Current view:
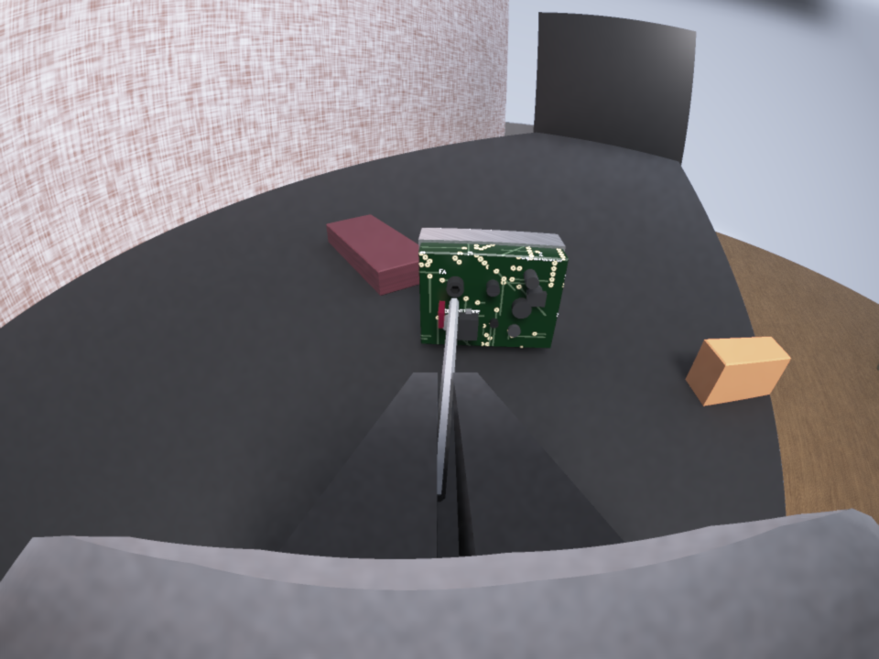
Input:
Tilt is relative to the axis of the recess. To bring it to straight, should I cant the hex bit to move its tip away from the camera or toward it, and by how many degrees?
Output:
Tip toward the camera, 2°

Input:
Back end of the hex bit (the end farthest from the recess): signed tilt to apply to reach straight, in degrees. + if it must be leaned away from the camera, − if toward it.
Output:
2°

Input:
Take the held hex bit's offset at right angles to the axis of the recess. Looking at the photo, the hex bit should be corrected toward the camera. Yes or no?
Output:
No
